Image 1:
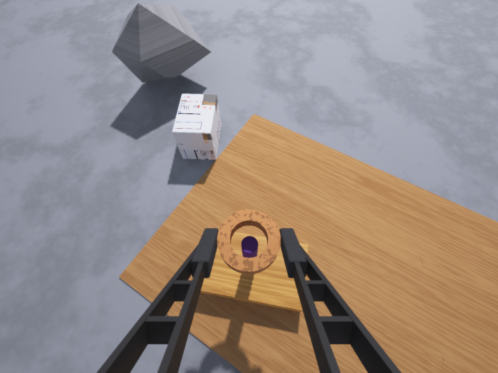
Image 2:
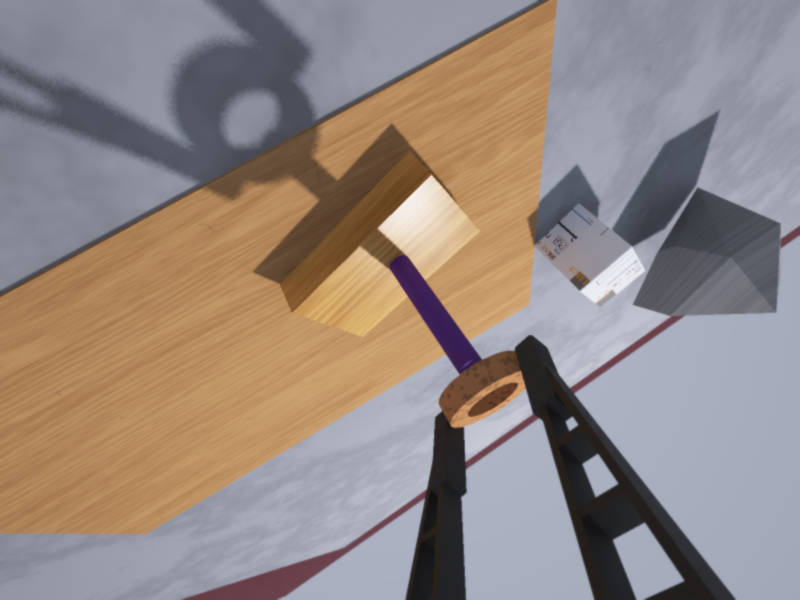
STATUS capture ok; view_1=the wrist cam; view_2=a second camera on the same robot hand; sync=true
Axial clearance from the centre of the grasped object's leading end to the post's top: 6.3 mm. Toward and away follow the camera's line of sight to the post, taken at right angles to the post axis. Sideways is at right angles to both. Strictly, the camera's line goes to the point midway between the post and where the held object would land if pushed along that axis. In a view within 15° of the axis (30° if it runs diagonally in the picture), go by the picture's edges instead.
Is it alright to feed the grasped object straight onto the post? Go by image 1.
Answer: Yes. It's lined up and straight, so slide it straight on.
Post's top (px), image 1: (249, 244)
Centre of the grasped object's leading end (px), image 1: (249, 242)
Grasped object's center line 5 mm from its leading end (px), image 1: (249, 240)
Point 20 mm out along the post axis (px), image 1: (249, 233)
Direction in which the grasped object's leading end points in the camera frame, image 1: [0.00, 0.48, 0.88]
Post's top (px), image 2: (470, 366)
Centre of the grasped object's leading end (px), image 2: (479, 380)
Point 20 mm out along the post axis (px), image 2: (503, 414)
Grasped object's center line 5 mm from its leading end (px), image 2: (487, 391)
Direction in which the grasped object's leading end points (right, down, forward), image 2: [-0.45, -0.71, 0.54]
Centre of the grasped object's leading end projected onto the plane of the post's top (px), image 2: (469, 365)
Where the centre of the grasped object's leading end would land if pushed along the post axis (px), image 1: (249, 245)
